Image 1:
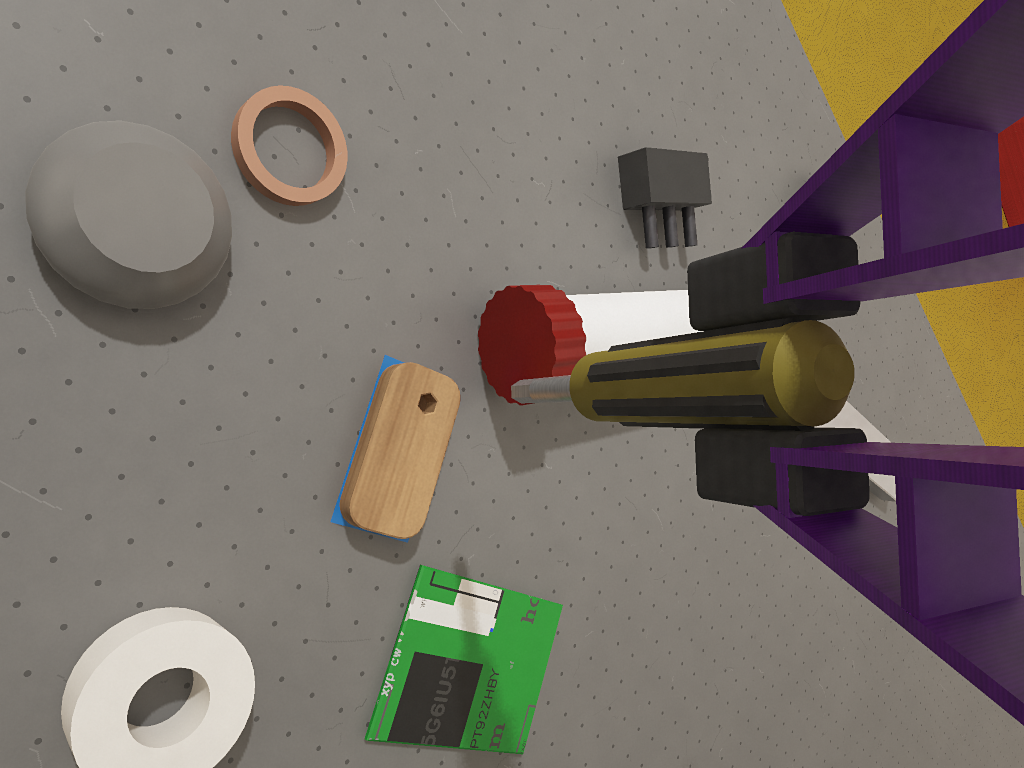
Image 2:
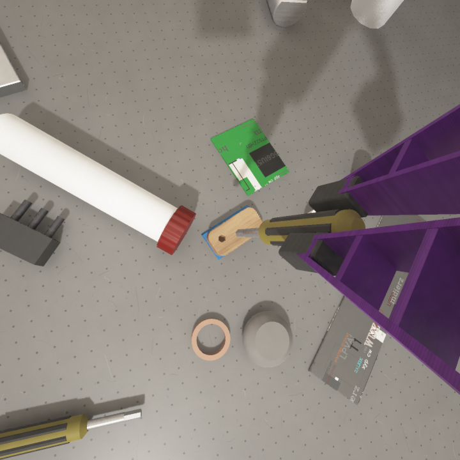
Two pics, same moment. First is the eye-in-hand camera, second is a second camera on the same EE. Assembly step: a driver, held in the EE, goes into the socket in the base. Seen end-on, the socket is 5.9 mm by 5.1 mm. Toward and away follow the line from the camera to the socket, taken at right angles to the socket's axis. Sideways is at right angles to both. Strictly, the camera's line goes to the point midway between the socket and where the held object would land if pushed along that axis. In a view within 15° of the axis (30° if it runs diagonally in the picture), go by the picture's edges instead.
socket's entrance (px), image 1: (428, 403)
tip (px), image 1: (519, 391)
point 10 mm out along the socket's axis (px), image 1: (445, 403)
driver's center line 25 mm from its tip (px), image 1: (575, 388)
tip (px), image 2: (238, 233)
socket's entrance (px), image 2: (222, 238)
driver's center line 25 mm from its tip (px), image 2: (260, 232)
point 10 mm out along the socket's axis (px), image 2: (225, 236)
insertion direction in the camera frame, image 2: [-0.28, 0.13, 0.95]
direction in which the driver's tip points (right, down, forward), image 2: [-0.41, 0.03, 0.91]
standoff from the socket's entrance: 44 mm
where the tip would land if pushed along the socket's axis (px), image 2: (221, 240)
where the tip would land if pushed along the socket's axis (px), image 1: (427, 397)

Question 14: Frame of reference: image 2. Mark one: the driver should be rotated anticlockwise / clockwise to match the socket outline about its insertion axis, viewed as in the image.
clockwise

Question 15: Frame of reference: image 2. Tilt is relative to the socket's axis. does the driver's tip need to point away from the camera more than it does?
yes

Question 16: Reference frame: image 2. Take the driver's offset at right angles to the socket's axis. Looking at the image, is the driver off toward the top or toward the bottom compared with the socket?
It's off toward the bottom of the image.

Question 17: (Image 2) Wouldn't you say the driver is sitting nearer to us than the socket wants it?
Yes

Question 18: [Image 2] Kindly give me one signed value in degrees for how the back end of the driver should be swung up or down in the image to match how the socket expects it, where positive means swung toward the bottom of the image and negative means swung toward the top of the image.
-8.1°

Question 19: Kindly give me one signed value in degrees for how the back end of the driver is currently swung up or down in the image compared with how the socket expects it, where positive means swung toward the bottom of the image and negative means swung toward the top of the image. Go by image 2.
+8.1°
